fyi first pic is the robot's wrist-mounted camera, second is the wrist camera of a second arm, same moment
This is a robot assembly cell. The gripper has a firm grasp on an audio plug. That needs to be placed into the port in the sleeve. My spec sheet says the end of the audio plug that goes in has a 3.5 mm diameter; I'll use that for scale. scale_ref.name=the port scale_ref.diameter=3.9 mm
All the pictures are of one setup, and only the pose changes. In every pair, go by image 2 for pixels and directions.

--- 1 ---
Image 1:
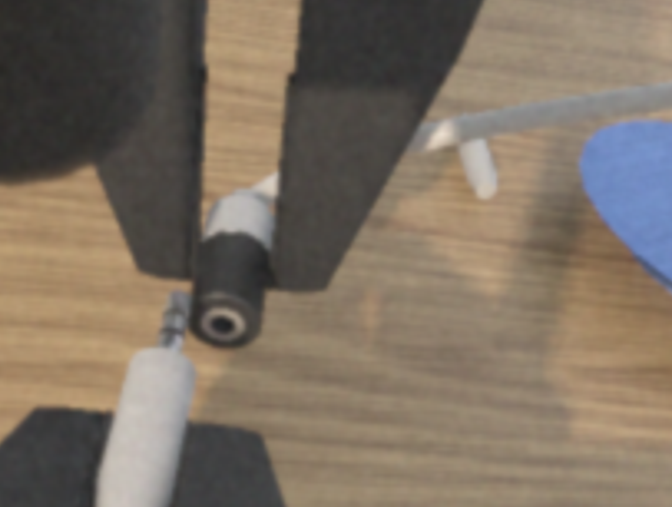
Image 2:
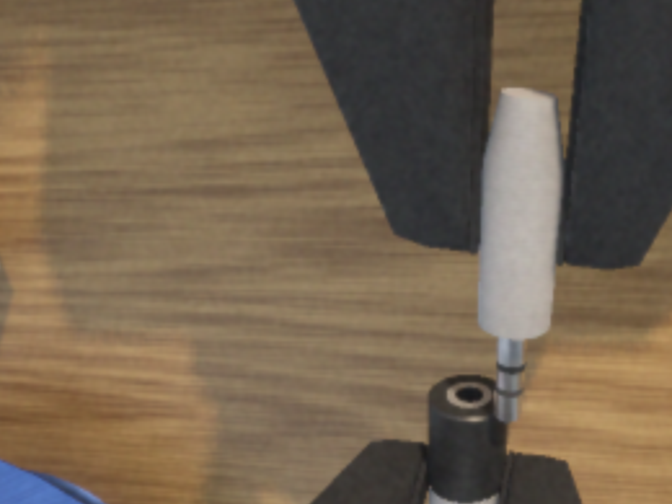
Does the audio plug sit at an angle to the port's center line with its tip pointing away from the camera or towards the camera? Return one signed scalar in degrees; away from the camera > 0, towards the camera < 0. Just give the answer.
0.0
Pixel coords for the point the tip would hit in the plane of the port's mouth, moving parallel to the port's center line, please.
[507, 424]

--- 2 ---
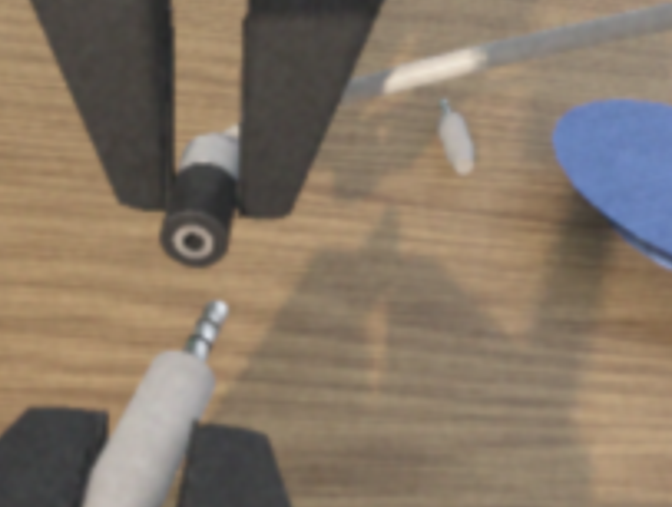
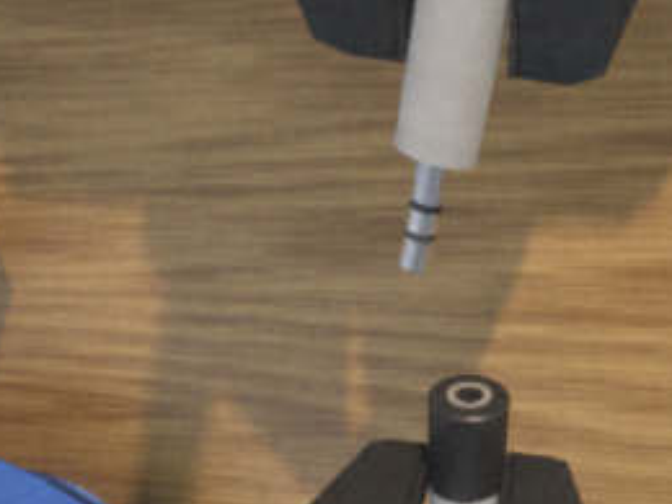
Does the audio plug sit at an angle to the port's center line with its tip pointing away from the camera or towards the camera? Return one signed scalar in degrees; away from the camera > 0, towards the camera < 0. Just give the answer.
+2.9
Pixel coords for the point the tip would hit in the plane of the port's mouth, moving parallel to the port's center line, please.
[417, 404]

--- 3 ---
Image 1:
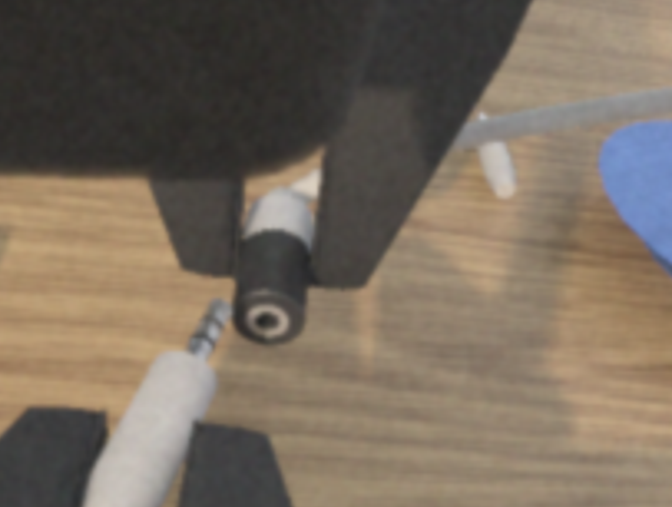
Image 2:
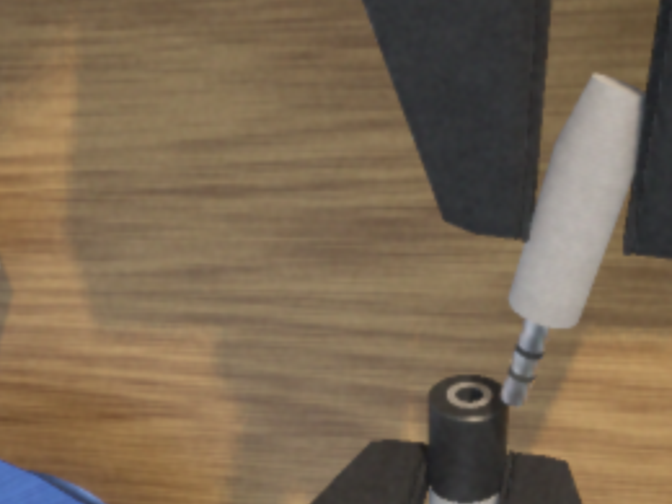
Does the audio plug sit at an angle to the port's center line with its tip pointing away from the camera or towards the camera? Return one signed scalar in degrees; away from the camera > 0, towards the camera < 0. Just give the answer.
+2.3
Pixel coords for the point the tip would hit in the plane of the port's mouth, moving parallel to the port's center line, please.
[510, 425]

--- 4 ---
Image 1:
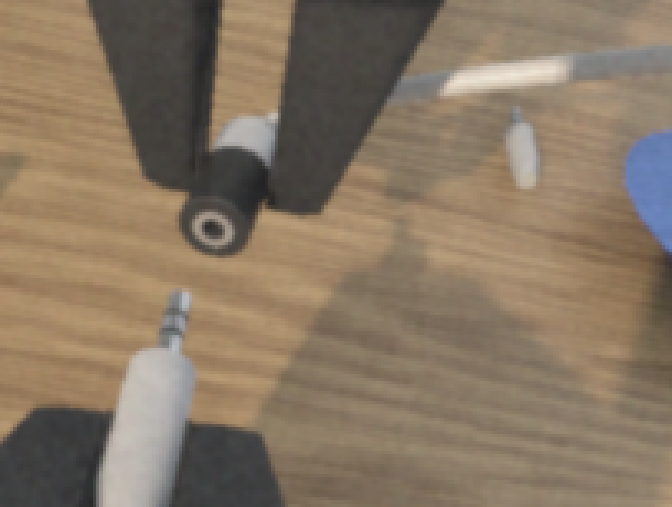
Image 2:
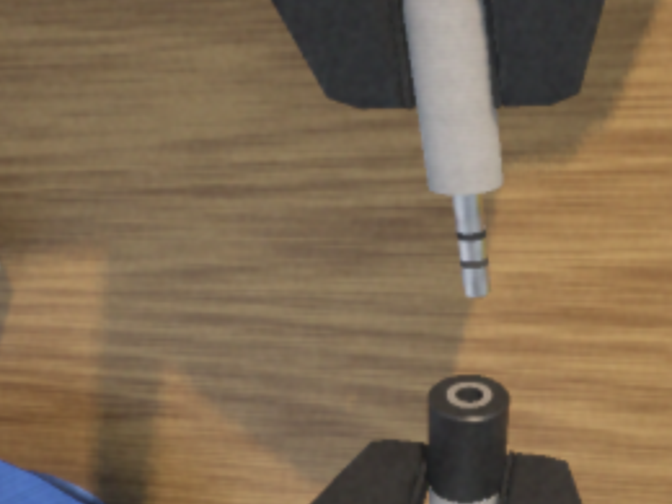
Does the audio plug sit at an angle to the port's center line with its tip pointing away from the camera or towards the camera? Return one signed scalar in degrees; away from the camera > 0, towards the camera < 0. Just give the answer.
-1.8
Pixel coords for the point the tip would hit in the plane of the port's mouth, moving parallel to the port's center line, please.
[475, 391]

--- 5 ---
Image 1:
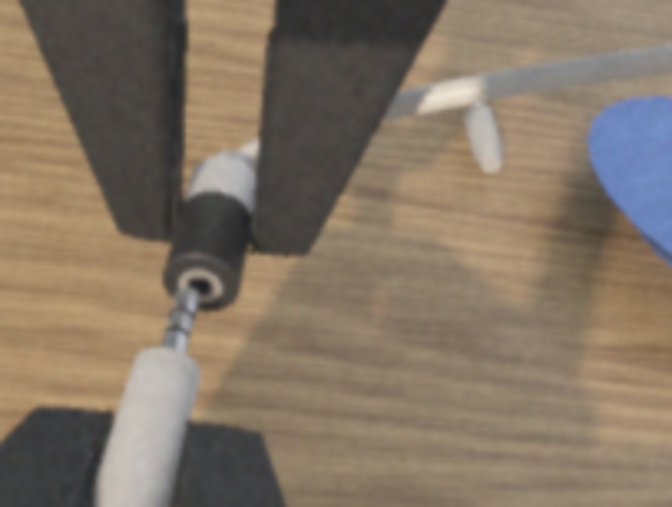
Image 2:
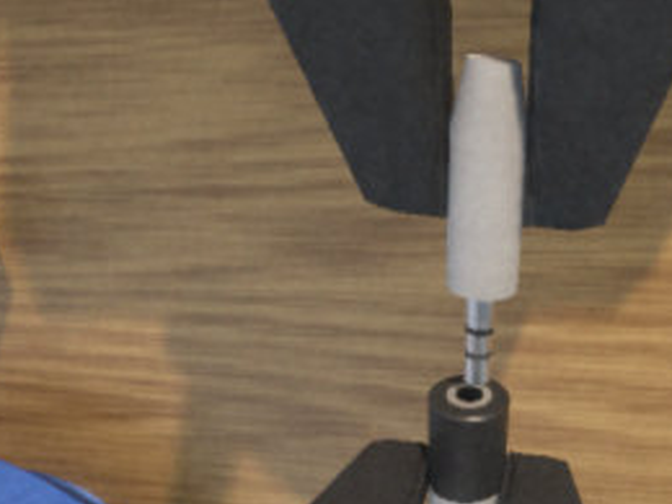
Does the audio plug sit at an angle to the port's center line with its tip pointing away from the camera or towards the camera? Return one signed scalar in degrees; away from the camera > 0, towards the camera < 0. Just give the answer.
-0.3
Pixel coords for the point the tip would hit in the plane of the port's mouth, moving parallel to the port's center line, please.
[476, 400]

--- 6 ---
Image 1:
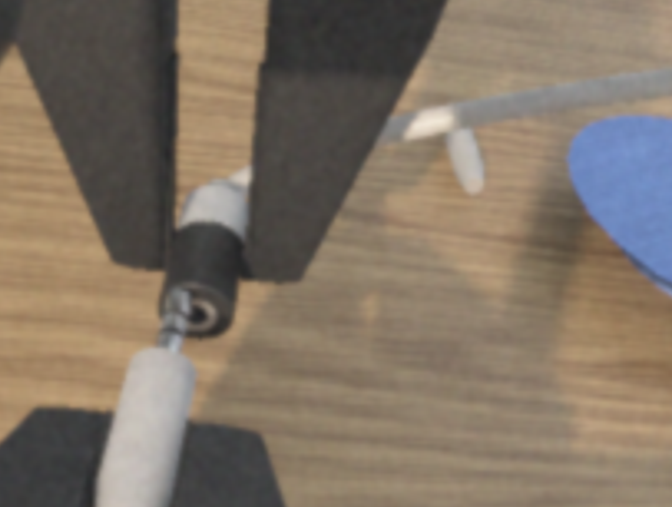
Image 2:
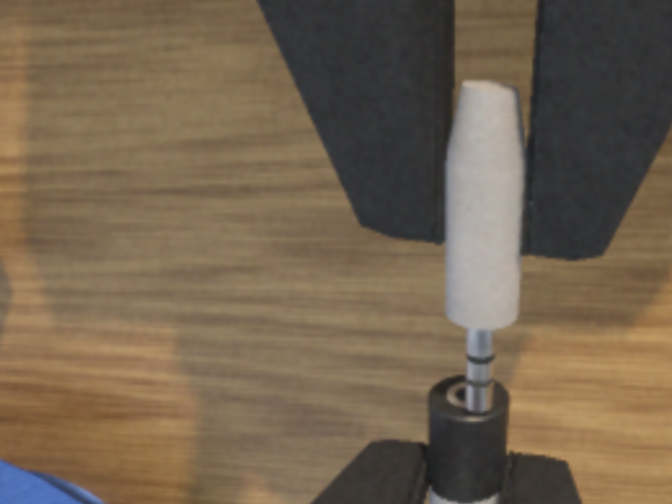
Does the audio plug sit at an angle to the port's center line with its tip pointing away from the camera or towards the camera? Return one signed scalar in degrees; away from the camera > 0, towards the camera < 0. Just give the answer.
0.0
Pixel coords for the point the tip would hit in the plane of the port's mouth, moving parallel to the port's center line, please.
[478, 414]
